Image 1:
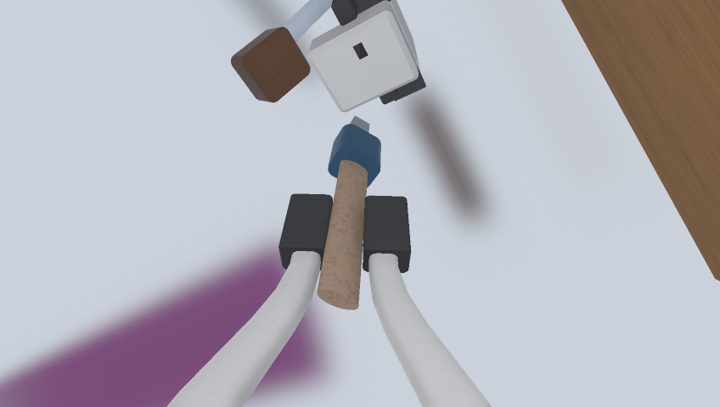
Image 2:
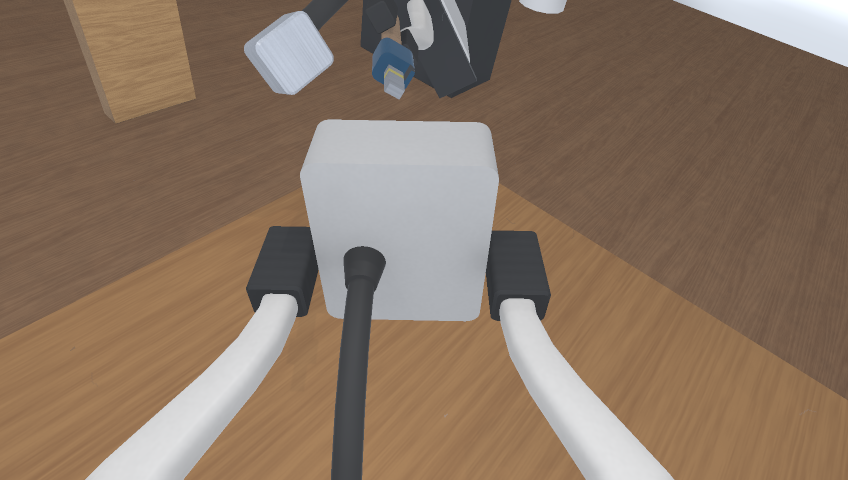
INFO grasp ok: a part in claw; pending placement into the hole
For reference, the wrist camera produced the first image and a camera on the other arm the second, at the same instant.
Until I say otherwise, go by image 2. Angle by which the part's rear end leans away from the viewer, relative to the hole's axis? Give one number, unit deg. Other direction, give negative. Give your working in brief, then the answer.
Tip at (394, 91)
50 mm back along its center line: (391, 32)
If it were straight, that would be at (402, 32)
The difference has a component of 2.3 px away from the viewer
At about 2.72 px/mm, that's 2.3 / 2.72 = 0.8 mm
Its rear end leans asin(0.8 / 50) = 1° that way, so its tip points toward the viewer
=> 1

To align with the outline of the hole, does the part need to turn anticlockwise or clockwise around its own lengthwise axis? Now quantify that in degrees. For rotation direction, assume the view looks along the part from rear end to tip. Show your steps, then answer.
Across its tip, its midline runs from (386, 87) to (402, 95)
Matched to the hole, that would run from (385, 91) to (403, 91)
So it's rolled about 32° anticlockwise
=> clockwise, 32 degrees

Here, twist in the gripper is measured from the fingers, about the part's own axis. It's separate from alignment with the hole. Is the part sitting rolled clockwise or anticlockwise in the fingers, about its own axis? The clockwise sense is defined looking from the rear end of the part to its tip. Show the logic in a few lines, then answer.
Across its tip, its midline runs from (386, 87) to (402, 95)
Square in the fingers, that would run from (390, 84) to (398, 98)
So it's rolled about 30° clockwise
=> clockwise

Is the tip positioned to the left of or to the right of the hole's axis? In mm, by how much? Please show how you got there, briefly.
Tip at (394, 91), hole at (372, 208)
Gap along the axis ≈ 55.4 mm
Pushed straight in, it lands at (378, 208)
Its miss has a component of 5.6 px to the right
Scale that way ≈ 4.73 px/mm
Offset = 5.6 / 4.73 = 1.2 mm
=> right, 1.2 mm

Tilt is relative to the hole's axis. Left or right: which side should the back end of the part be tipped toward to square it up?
Right

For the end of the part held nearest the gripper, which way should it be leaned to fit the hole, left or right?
right

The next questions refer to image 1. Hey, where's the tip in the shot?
(359, 123)

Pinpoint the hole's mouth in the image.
(360, 51)

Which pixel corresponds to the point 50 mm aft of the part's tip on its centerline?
(346, 229)

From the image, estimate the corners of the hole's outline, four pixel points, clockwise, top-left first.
(352, 46), (361, 42), (368, 55), (359, 59)

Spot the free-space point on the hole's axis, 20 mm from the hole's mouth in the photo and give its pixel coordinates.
(359, 71)

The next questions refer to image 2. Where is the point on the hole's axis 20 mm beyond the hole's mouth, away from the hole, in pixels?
(380, 156)

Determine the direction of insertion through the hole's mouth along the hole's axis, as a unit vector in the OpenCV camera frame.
[-0.02, 0.68, -0.73]

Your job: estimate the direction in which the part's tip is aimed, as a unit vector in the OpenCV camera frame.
[0.07, 0.68, -0.73]

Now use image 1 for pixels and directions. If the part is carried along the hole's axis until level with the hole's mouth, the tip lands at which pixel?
(361, 53)

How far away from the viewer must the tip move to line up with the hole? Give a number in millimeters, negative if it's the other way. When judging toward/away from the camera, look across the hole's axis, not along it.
-1.0

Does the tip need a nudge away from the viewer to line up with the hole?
no
